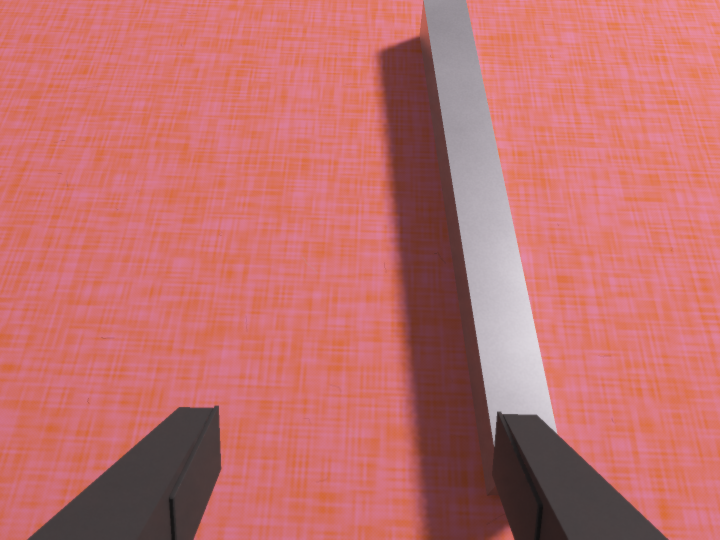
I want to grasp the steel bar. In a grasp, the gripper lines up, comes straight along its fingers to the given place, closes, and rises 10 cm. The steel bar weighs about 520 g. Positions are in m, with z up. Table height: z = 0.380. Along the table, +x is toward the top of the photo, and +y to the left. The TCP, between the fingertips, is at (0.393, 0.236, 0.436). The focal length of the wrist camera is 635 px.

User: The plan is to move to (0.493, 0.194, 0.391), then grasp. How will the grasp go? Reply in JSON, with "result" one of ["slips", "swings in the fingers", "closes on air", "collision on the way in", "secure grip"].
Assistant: {"result": "secure grip"}

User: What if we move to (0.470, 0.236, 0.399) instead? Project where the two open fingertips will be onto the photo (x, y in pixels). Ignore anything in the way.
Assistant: (266, 235) and (447, 239)

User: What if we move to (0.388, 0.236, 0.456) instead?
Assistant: (196, 437) and (519, 444)
